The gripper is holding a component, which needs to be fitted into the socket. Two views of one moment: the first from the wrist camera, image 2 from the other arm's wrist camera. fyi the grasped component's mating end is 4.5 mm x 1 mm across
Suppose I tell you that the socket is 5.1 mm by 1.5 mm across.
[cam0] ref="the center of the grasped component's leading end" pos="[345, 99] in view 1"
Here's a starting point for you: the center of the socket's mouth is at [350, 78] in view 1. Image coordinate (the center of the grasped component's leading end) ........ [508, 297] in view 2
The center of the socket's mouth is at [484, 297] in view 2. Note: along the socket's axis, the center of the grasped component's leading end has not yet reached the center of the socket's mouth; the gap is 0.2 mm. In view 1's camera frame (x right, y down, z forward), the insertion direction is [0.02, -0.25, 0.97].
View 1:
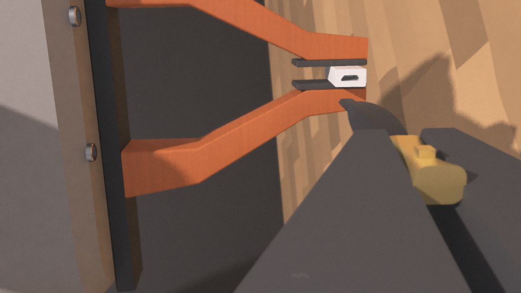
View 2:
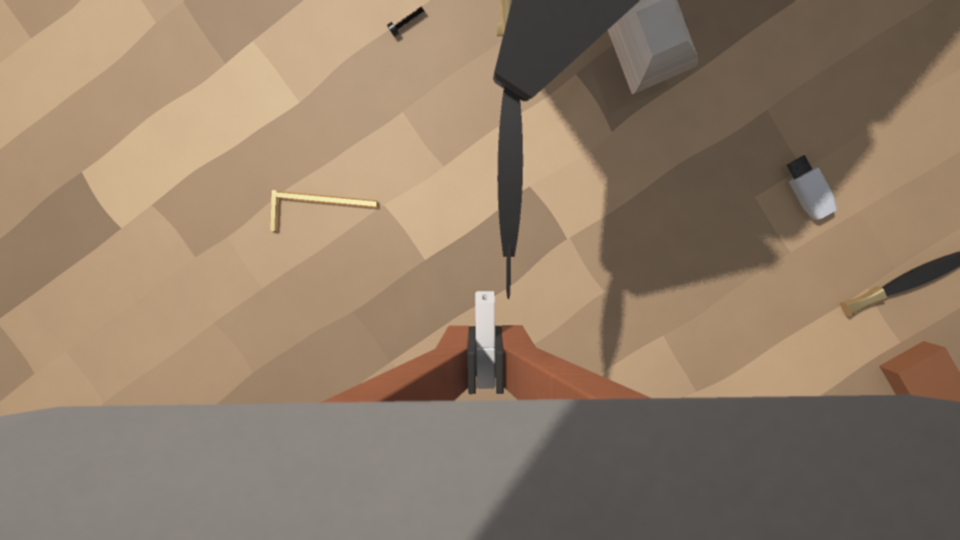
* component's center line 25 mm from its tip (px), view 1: [366, 118]
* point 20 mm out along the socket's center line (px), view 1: [365, 87]
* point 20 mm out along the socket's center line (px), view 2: [483, 217]
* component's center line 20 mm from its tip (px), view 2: [509, 217]
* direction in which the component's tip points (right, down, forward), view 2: [0.00, 0.96, 0.29]
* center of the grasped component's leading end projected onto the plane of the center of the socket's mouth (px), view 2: [508, 298]
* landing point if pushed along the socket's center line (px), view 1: [345, 99]
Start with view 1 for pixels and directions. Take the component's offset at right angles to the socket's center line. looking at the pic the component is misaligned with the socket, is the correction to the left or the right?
to the right
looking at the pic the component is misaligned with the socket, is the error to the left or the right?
to the left
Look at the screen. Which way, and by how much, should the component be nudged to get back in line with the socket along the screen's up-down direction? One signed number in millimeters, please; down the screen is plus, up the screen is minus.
-6 mm
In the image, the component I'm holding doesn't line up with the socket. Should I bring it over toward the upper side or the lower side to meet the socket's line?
upper
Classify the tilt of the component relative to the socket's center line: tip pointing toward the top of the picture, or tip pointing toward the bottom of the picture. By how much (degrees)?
1° up
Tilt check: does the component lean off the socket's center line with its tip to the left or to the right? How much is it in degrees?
1° left
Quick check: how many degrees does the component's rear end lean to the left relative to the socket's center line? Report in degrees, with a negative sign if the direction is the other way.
-1
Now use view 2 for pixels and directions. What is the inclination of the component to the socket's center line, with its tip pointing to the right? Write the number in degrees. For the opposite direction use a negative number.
-1
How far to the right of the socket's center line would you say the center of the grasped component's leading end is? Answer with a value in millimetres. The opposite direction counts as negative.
6
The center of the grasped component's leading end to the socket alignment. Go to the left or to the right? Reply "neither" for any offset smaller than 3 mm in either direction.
left
